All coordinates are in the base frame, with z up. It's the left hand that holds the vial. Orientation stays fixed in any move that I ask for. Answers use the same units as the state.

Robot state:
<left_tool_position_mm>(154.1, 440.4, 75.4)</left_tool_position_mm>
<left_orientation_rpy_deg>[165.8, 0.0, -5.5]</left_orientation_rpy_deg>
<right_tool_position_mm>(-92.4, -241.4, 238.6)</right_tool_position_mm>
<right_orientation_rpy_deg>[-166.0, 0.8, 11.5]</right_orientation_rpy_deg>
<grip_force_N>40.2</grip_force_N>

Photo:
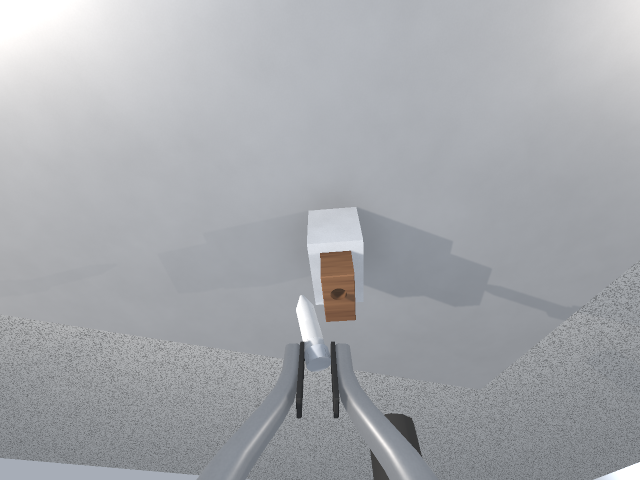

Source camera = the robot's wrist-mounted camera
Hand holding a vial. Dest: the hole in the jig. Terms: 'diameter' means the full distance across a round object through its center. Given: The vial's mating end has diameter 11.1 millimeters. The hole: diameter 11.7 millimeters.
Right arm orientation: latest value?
[-166.0, 0.8, 11.5]
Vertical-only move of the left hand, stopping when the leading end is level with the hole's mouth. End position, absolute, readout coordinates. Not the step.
(154.1, 440.4, 63.2)
